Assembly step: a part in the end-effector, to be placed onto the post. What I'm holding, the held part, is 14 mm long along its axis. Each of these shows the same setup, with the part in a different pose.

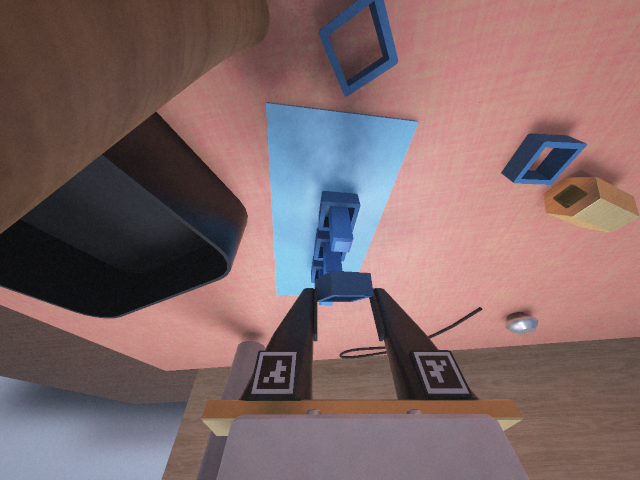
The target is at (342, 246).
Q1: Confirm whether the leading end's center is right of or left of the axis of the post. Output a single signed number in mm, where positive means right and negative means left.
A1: -3
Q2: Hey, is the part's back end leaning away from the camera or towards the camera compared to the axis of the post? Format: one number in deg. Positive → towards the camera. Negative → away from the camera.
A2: -21.9
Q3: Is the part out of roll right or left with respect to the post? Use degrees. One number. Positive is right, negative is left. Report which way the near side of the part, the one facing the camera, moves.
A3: 14.9
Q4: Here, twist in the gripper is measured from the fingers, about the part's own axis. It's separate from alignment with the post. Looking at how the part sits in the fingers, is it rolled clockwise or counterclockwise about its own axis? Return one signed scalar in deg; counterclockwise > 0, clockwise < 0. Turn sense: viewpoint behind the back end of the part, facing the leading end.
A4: -21.5
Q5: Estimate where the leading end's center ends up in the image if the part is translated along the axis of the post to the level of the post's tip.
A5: (339, 259)
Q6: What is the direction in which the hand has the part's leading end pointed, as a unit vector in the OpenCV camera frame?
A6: [-0.04, -0.92, 0.39]

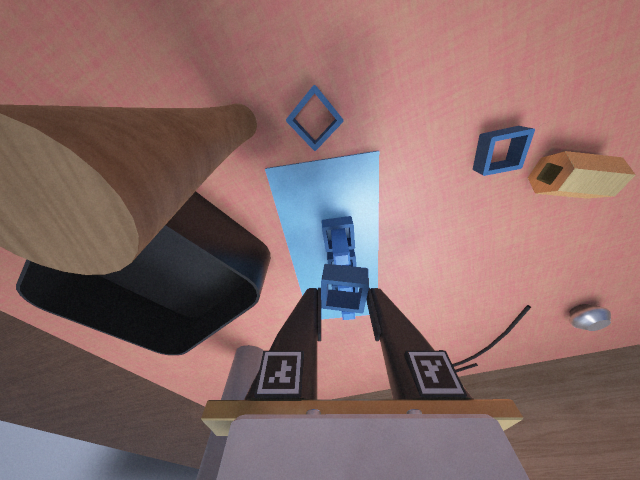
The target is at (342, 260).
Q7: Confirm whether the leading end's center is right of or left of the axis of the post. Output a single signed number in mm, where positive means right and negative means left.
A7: 0
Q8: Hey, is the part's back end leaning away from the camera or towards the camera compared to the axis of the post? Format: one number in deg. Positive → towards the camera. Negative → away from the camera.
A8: 0.0
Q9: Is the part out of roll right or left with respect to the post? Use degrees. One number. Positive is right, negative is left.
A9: 8.9
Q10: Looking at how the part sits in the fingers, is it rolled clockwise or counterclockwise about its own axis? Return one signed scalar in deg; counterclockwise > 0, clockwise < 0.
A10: 0.1
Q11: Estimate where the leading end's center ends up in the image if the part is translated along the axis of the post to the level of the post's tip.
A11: (341, 254)
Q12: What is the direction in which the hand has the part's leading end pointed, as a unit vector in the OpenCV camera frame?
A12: [0.14, -0.59, 0.79]

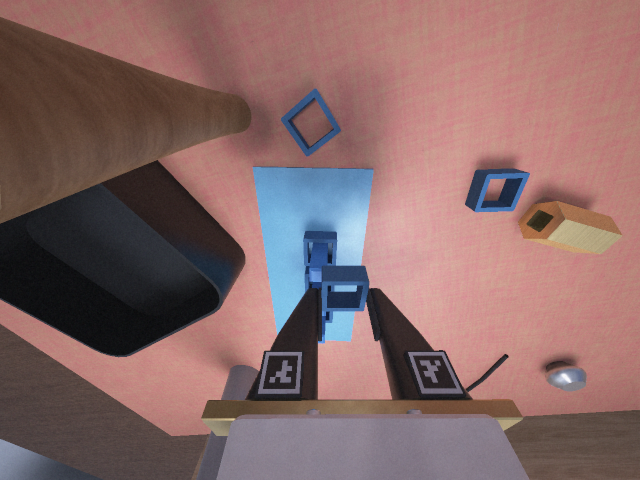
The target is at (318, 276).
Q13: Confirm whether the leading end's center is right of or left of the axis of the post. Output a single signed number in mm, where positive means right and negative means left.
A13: 16
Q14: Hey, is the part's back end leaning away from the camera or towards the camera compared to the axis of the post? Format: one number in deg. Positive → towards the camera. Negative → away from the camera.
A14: -4.8
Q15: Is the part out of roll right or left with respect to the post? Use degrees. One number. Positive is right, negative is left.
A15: 0.0
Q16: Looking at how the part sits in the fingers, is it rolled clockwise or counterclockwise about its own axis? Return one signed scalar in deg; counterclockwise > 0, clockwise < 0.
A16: 0.0
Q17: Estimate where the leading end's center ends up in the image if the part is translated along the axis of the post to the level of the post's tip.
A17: (341, 271)
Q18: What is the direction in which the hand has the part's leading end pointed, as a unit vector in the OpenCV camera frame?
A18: [0.00, -0.58, 0.82]

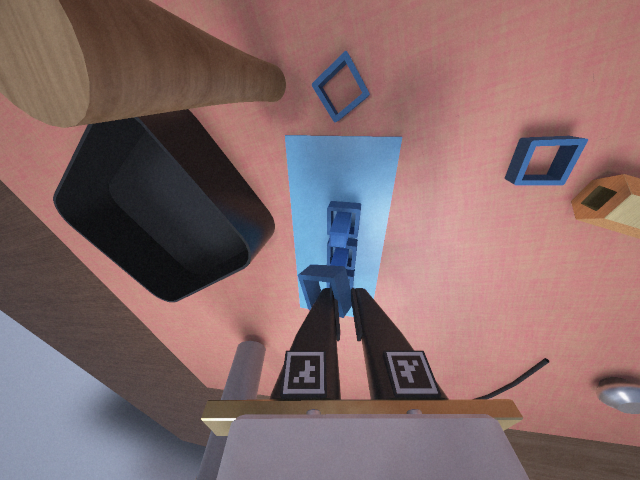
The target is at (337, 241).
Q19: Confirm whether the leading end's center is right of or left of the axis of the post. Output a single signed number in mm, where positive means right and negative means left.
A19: 4
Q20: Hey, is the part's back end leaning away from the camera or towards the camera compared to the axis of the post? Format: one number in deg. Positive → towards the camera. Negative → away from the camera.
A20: 0.9
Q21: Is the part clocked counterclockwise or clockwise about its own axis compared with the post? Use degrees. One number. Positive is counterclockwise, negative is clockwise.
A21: 18.2
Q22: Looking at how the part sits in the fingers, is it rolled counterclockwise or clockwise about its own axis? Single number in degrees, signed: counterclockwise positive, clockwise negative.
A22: 17.2
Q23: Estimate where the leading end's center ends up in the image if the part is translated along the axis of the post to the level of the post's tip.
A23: (338, 255)
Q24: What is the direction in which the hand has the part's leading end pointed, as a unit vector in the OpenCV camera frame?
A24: [0.54, -0.39, 0.75]

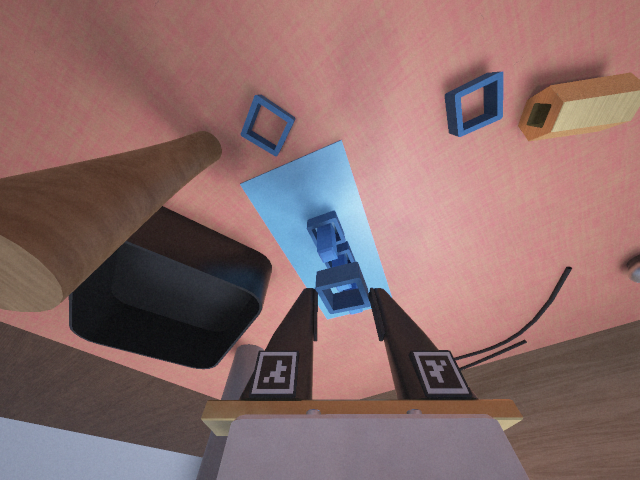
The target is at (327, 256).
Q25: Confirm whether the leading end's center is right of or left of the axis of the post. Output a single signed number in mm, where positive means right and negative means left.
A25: 9
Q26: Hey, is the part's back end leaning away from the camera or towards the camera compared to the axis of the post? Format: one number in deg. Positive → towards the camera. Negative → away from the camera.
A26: -0.7
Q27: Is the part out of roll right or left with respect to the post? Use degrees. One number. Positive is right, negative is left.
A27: 1.1
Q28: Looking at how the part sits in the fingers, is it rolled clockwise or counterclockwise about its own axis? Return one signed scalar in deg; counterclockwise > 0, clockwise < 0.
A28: 21.4
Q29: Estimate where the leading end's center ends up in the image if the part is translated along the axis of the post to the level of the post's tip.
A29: (339, 253)
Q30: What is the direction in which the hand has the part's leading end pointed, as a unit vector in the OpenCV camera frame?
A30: [0.04, -0.59, 0.81]

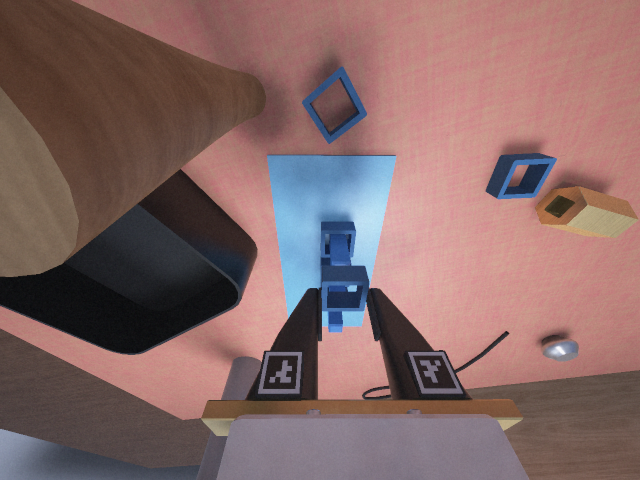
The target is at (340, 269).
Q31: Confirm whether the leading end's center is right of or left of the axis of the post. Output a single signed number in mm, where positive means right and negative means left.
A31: 0
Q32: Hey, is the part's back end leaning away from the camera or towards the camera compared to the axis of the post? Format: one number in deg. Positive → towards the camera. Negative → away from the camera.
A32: 0.0
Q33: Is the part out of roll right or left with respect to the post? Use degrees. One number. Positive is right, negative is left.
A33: 0.0
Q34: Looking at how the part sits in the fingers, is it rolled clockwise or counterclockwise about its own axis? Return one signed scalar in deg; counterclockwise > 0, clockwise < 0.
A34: 0.0
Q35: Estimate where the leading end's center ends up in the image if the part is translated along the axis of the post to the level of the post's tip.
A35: (340, 269)
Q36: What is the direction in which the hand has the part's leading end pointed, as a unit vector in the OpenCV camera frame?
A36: [0.00, -0.58, 0.82]

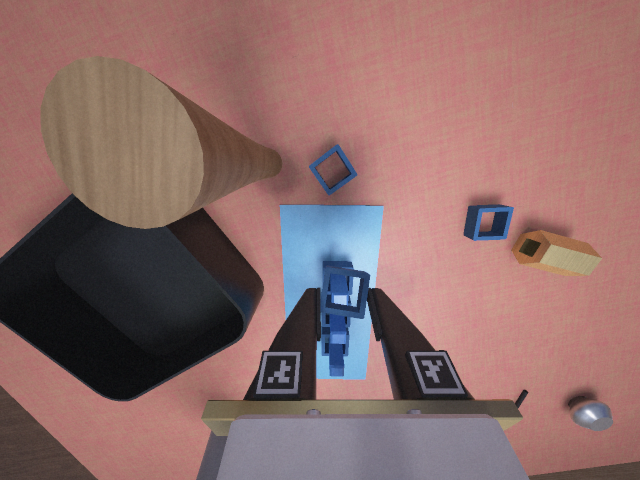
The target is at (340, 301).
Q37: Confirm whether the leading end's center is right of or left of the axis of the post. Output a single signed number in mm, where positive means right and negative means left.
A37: 3
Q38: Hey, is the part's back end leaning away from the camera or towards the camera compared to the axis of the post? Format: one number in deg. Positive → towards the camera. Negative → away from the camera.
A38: 21.4
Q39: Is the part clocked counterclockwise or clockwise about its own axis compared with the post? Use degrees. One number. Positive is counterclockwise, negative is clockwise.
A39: -7.6
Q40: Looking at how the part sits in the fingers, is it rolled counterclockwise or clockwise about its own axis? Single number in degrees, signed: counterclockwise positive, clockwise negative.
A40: -8.5
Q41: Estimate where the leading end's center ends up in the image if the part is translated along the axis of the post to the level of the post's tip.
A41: (341, 277)
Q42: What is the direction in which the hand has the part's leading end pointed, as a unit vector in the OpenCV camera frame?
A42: [0.04, 0.04, 1.00]

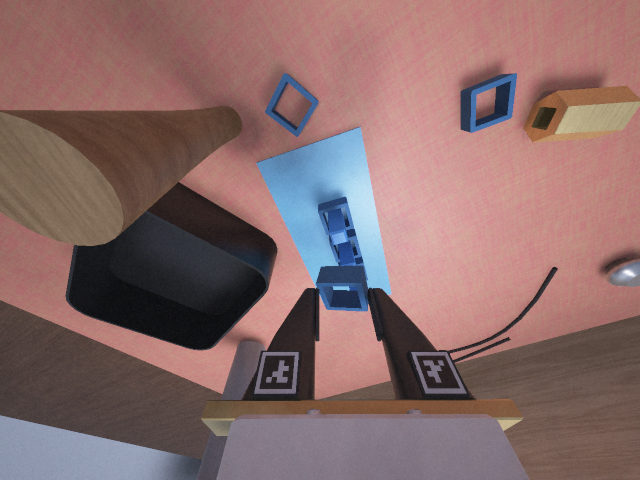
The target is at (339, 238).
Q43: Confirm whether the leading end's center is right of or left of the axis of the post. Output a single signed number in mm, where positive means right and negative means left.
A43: 0
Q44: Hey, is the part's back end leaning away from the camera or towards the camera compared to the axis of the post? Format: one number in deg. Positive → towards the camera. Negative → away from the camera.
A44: -2.7
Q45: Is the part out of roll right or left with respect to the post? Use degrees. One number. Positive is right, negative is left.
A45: 2.6
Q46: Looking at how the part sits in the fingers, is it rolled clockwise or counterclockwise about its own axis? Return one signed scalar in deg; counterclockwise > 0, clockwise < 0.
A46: 16.0
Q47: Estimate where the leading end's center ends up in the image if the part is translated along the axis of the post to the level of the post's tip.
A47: (340, 242)
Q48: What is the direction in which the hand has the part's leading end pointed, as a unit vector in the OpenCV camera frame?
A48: [0.22, -0.63, 0.74]
